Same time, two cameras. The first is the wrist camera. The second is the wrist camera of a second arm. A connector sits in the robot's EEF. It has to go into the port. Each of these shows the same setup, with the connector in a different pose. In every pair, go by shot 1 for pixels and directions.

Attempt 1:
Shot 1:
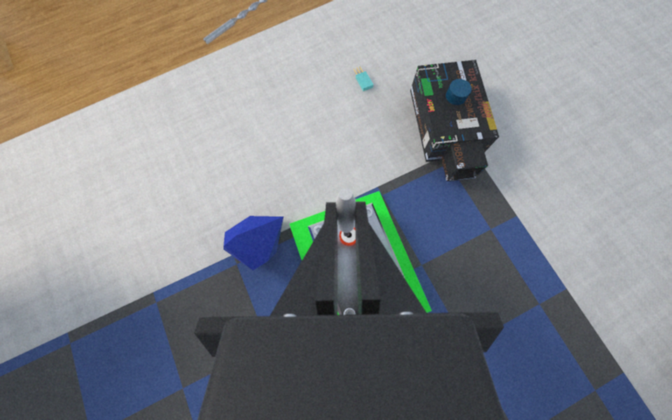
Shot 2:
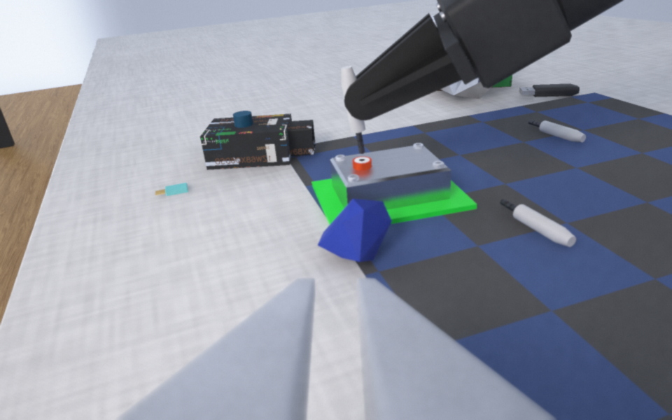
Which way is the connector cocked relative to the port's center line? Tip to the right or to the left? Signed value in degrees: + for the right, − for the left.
1
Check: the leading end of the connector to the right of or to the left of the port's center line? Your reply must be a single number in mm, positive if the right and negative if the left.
-1.5
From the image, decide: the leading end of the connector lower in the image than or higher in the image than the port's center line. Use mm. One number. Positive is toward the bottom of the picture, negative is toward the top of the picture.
0.6

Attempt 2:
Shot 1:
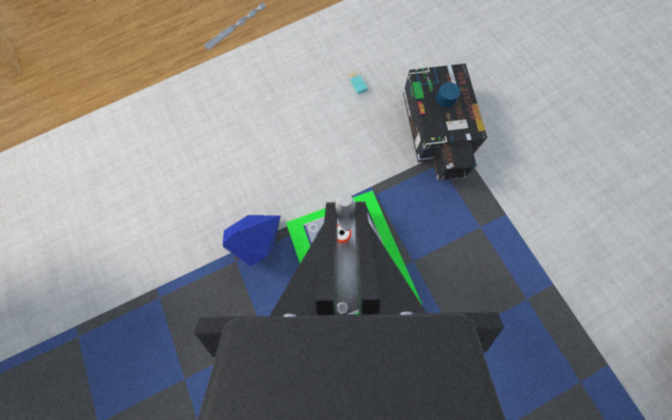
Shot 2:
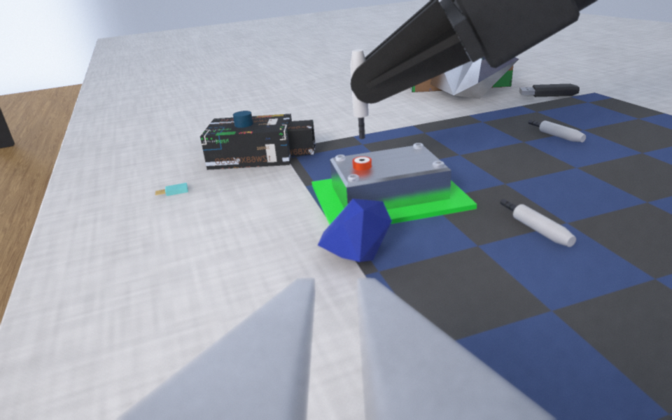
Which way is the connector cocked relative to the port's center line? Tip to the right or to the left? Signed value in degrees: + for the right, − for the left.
1
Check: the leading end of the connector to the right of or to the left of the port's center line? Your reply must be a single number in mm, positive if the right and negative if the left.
3.1
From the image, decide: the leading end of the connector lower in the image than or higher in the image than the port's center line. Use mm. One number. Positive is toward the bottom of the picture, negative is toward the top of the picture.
0.4

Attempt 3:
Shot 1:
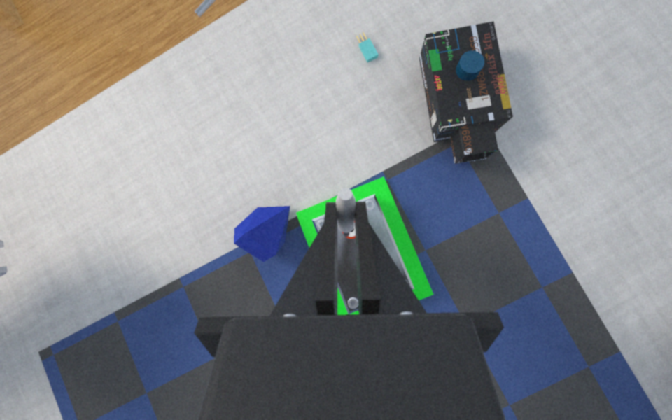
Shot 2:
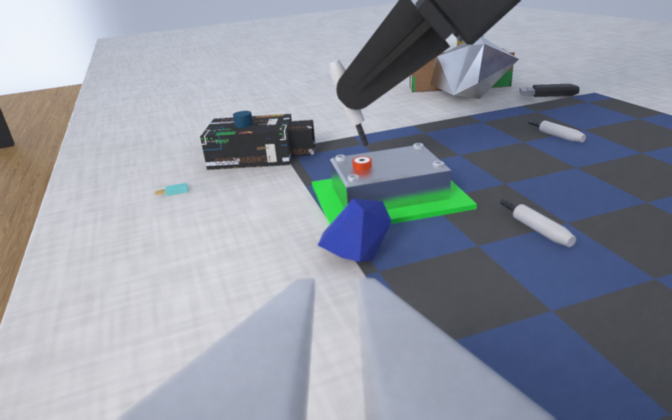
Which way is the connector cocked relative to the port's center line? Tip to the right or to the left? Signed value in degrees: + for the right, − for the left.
-4
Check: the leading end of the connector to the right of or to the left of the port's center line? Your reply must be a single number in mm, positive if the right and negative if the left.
-2.1
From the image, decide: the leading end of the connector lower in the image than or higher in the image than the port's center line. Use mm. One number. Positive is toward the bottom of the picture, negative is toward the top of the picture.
3.1

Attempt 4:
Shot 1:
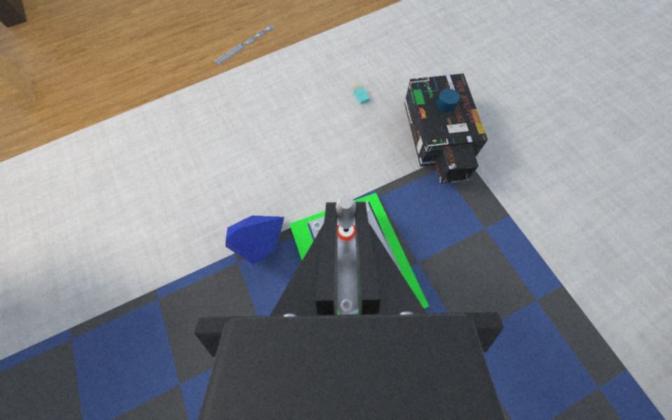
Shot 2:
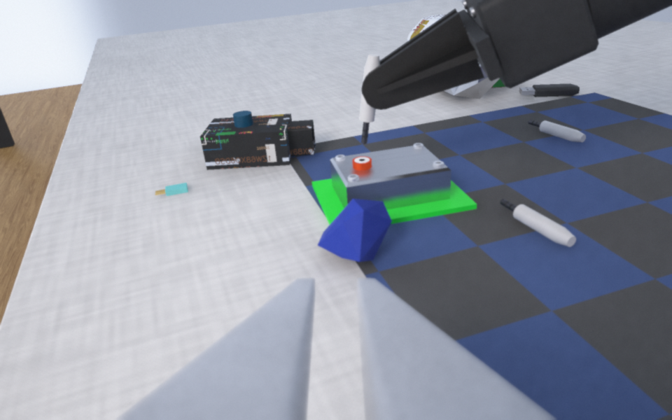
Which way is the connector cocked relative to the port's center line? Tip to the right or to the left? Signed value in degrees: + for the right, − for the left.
0
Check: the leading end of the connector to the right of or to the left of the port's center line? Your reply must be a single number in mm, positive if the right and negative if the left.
0.0
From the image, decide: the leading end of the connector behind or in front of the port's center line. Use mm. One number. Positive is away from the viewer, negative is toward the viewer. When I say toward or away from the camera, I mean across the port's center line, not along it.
-1.6
